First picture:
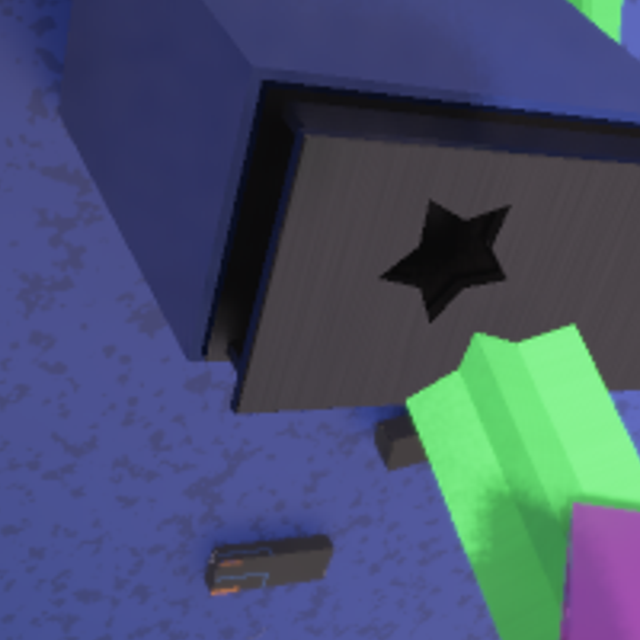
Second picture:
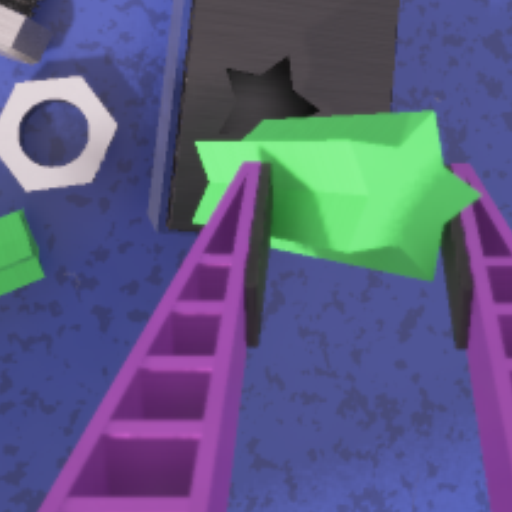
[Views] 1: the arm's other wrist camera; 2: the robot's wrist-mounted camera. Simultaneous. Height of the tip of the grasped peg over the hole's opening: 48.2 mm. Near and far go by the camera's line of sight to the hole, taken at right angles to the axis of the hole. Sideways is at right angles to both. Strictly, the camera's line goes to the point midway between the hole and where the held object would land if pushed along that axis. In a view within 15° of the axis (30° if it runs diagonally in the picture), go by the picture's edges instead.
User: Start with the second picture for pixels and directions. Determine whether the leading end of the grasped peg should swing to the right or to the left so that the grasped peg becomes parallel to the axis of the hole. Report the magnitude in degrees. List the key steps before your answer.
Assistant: Leading end at (243, 181)
50 mm back along its center line: (366, 191)
If it were straight, that would be at (282, 186)
The difference has a component of 87.4 px to the right
At about 5.93 px/mm, that's 87.4 / 5.93 = 14.7 mm
Its tail end leans asin(14.7 / 50) = 17° that way, so its leading end points to the left
So: Right, 17°
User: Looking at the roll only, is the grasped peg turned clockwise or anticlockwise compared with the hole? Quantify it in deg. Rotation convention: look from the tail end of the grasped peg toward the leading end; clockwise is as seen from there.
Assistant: Anticlockwise, 4°
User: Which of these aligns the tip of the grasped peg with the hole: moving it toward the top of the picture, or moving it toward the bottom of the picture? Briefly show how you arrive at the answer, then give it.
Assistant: Leading end at (243, 181), hole at (266, 105)
Gap along the axis ≈ 48.2 mm
Pushed straight in, it lands at (220, 179)
Its miss has a component of 74.3 px toward the bottom of the picture
Scale that way ≈ 3.78 px/mm
Offset = 74.3 / 3.78 = 19.7 mm
So: Up
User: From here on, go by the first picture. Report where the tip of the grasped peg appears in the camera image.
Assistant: (496, 374)
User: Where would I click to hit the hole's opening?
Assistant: (452, 258)
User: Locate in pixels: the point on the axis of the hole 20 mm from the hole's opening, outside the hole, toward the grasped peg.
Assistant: (502, 320)
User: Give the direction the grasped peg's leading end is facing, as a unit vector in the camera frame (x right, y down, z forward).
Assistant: [-0.39, -0.83, 0.41]
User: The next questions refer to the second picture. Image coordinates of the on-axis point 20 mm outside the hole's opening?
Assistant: (278, 99)
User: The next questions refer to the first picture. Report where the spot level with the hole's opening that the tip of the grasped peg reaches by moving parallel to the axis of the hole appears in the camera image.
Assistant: (366, 204)
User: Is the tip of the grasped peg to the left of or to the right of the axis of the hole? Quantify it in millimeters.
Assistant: Left, 6.2 mm
